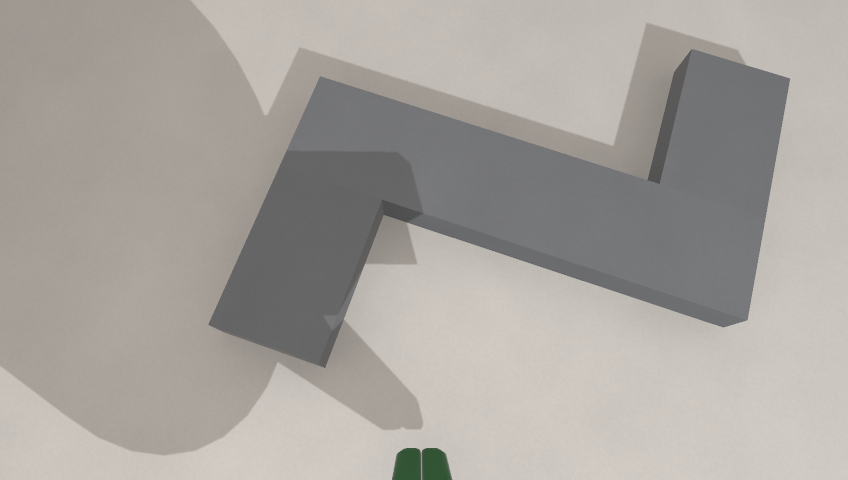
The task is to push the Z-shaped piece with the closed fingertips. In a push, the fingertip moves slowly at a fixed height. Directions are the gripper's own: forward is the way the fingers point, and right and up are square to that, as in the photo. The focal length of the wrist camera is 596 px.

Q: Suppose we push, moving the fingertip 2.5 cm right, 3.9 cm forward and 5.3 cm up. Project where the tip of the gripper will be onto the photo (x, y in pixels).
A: (516, 189)

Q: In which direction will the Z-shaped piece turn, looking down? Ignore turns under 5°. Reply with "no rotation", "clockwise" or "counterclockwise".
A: no rotation

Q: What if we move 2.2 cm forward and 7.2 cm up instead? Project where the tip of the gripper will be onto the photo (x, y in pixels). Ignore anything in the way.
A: (424, 126)
